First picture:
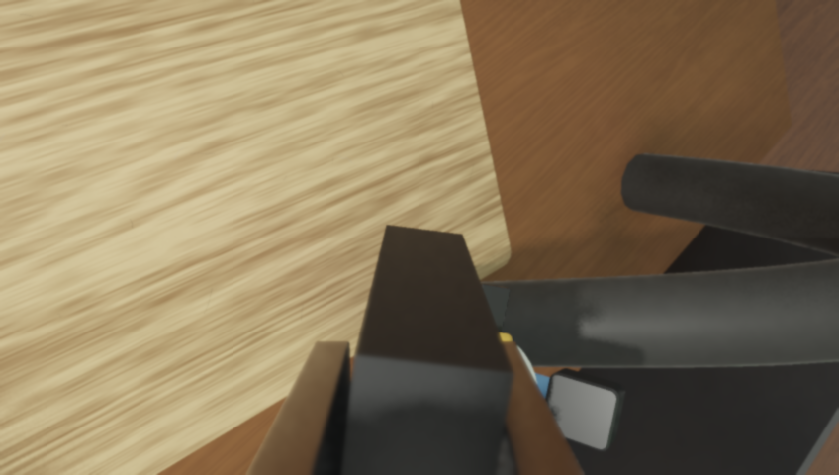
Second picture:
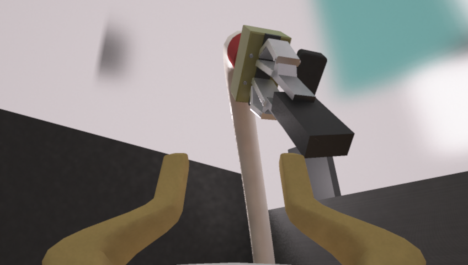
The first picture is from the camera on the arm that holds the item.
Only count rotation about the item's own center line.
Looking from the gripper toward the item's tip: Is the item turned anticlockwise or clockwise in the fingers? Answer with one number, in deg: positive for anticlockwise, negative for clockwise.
-7
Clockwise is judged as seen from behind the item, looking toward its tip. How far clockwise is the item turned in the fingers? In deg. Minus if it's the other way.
+7
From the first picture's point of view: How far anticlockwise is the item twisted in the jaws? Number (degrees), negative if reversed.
-7
